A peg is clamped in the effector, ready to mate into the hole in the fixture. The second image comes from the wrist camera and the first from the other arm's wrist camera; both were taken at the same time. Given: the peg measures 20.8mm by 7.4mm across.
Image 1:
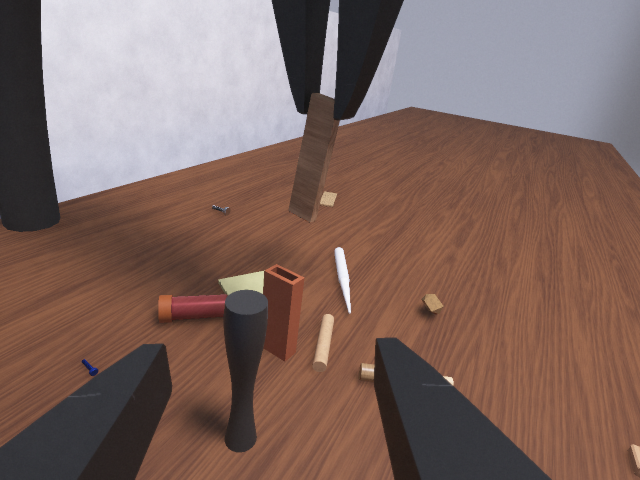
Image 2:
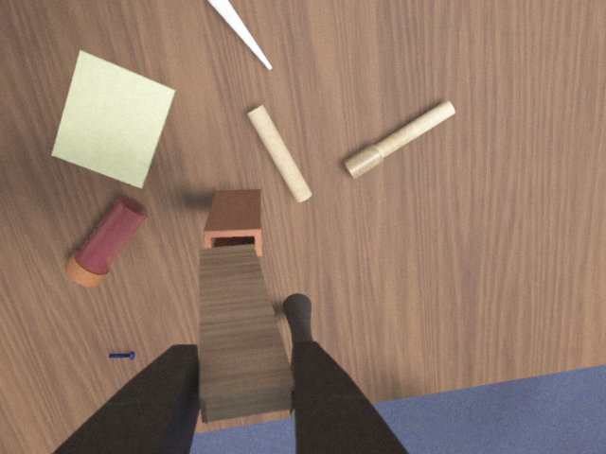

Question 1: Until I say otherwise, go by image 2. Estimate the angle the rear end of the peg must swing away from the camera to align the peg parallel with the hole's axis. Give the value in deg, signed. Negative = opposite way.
1

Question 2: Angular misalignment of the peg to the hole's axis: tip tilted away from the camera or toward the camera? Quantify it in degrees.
away, 1 degree

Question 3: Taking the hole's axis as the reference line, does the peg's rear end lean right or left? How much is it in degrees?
right, 7 degrees

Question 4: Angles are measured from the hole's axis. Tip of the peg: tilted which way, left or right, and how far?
7° to the left

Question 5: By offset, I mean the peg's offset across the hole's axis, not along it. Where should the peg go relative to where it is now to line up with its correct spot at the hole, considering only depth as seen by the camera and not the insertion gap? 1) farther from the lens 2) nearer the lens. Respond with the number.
1

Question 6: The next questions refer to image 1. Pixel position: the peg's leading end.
(301,216)

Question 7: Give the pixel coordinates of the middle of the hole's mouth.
(284,273)

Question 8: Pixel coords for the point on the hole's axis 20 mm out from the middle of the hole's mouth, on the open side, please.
(286,250)

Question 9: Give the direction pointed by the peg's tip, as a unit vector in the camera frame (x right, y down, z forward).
[-0.21, 0.84, 0.50]

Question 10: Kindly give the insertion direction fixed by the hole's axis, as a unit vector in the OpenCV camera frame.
[-0.12, 0.89, 0.44]

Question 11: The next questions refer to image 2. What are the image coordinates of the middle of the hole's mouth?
(233,244)

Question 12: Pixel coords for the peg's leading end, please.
(227,253)

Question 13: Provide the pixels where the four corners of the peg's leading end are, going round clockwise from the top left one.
(200,248), (252,244), (253,259), (202,263)

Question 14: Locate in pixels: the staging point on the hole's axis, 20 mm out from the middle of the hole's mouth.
(230,261)

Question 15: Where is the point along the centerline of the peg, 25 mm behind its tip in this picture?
(231,282)

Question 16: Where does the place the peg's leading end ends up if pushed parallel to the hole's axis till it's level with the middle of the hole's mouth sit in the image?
(233,217)

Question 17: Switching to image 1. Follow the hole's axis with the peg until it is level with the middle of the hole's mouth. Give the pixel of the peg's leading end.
(296,267)

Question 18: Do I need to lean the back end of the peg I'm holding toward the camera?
No.

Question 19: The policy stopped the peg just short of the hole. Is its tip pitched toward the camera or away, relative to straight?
Its tip is pitched away from the camera.
